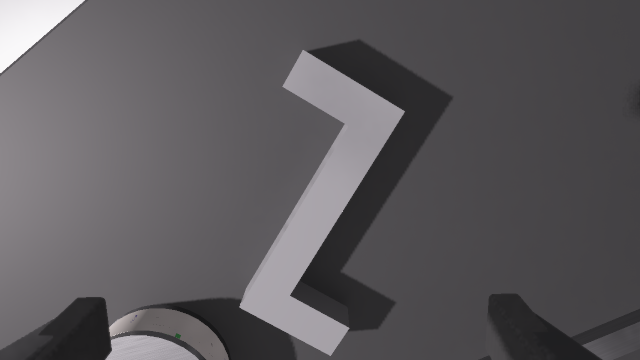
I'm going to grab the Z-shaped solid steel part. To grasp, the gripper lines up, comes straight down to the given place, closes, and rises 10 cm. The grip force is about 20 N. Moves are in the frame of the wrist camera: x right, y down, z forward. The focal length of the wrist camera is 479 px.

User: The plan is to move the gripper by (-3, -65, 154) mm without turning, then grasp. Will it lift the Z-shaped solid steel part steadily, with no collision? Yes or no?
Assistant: No
